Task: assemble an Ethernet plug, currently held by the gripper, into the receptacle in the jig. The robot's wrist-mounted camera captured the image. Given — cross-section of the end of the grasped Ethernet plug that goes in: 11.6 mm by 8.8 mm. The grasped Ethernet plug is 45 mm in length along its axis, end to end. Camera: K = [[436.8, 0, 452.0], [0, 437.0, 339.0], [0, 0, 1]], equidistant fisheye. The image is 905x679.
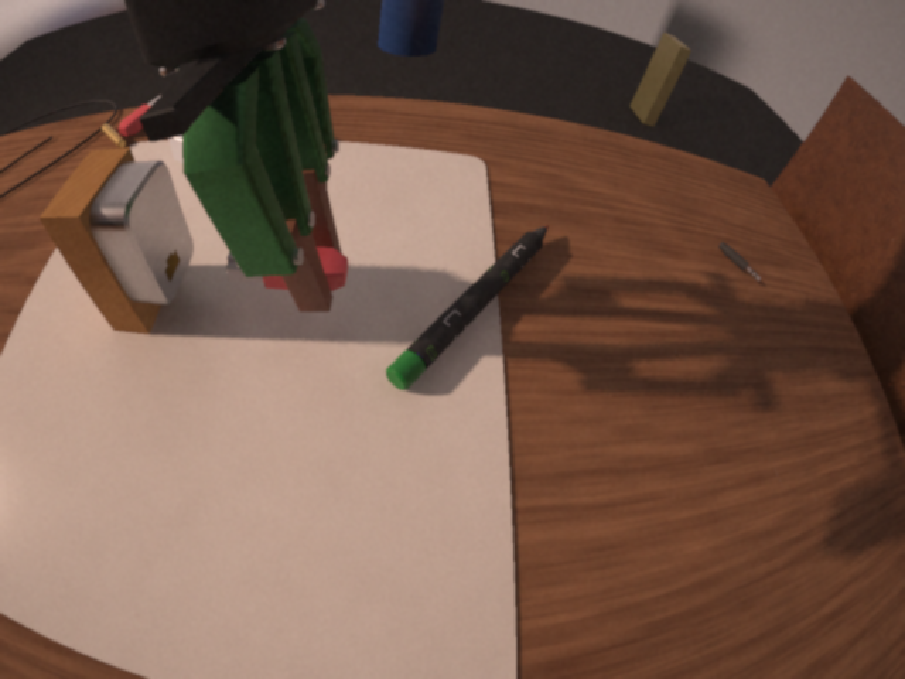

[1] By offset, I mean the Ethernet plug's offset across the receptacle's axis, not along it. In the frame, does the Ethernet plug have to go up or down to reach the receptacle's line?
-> It has to go down in the frame.
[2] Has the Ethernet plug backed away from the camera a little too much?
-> No
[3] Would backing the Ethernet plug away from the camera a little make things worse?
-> No
